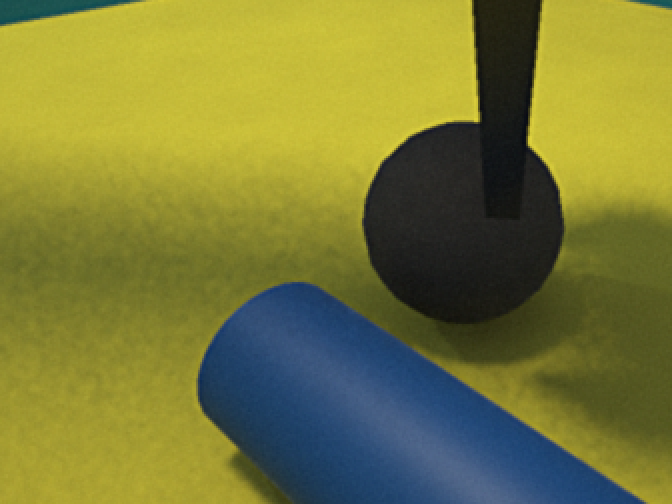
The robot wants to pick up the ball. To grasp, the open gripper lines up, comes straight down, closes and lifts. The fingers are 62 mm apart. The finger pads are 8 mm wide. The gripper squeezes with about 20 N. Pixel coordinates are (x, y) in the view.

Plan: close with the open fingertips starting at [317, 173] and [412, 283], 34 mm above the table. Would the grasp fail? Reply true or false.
true
